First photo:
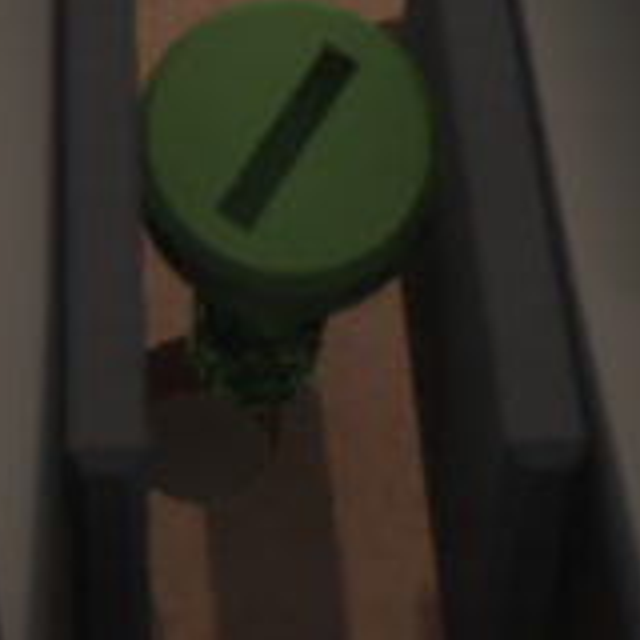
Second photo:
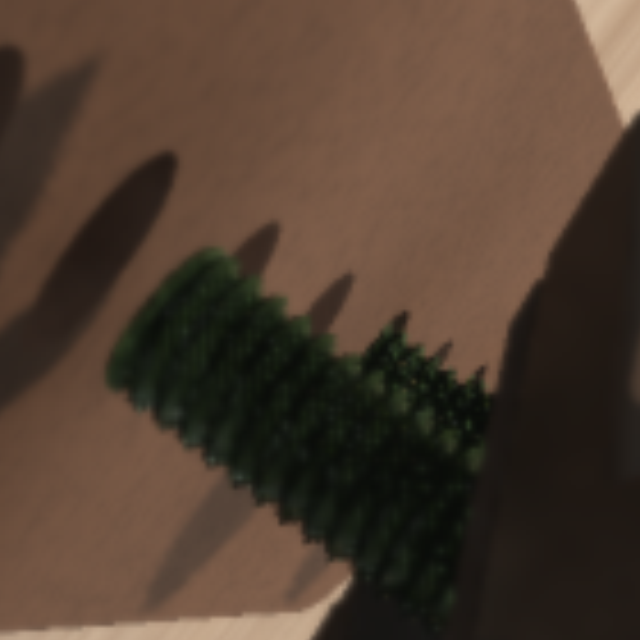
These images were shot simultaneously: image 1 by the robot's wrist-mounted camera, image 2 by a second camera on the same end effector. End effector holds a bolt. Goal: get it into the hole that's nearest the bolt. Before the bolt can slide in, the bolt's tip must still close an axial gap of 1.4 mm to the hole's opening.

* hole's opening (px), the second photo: (100, 253)

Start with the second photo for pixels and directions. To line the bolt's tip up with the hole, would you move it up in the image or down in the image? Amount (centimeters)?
0.04 cm up

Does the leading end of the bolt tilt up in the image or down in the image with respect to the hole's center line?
up

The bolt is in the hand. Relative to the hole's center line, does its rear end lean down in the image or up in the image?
down
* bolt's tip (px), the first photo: (252, 347)
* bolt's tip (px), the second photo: (160, 314)
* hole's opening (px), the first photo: (197, 417)
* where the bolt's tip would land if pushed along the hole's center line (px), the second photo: (114, 281)
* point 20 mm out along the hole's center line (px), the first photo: (204, 231)
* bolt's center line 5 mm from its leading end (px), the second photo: (313, 434)
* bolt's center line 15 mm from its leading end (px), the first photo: (274, 220)
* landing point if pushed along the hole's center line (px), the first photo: (251, 359)
